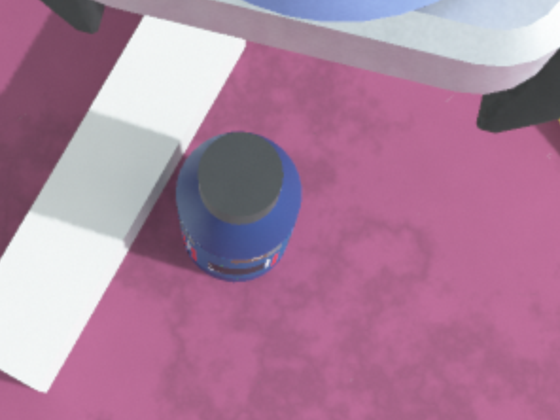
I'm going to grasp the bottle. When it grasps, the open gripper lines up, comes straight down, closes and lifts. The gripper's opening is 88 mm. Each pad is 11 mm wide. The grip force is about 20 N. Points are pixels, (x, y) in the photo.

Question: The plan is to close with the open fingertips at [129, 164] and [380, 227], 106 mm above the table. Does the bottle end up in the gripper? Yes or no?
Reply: Yes
